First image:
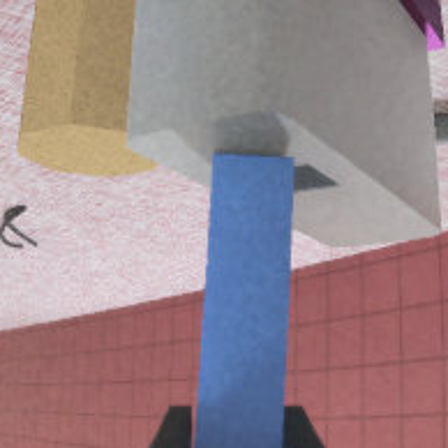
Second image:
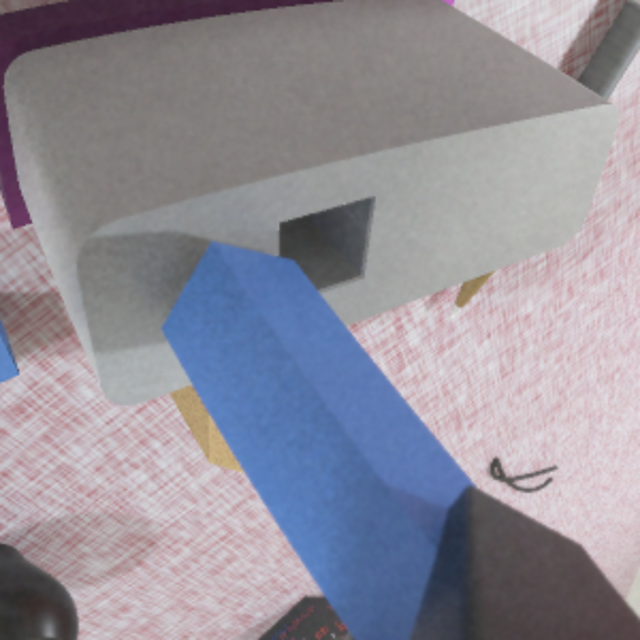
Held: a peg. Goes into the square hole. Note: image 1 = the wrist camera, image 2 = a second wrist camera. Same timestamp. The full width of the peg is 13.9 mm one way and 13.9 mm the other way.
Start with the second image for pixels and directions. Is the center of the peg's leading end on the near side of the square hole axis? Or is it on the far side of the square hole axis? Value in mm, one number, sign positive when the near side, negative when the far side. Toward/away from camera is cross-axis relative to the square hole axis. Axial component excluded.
8

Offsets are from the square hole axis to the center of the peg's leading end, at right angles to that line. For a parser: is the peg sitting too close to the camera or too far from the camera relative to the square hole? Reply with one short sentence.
It is too close to the camera.

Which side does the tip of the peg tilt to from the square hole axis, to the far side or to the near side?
Near side

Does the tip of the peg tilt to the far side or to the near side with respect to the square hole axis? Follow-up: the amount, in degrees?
Near side, 2°

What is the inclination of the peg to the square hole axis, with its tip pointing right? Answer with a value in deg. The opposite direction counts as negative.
1

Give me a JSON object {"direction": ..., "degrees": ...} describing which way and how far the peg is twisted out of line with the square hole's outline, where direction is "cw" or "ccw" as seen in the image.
{"direction": "cw", "degrees": 32}

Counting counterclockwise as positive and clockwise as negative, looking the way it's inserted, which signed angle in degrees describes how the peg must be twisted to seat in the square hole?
32°
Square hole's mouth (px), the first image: x=290, y=181
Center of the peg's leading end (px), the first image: x=251, y=166
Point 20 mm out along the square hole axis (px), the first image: x=290, y=282
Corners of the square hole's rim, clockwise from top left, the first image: x=239, y=176, x=307, y=164, x=338, y=185, x=274, y=195
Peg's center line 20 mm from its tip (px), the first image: x=246, y=277
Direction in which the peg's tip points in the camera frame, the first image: [0.07, -0.95, 0.32]
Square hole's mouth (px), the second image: x=324, y=252
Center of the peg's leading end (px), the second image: x=227, y=292
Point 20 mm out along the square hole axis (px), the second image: x=406, y=344
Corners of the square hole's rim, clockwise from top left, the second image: x=280, y=224, x=373, y=198, x=362, y=277, x=277, y=306
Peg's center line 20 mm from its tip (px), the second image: x=302, y=403
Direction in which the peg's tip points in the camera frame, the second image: [-0.59, -0.63, 0.50]
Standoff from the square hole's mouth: 2 mm
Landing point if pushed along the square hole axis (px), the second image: x=221, y=284
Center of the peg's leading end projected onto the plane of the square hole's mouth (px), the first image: x=251, y=157

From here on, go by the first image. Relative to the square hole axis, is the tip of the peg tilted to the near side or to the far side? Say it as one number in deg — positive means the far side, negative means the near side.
-1
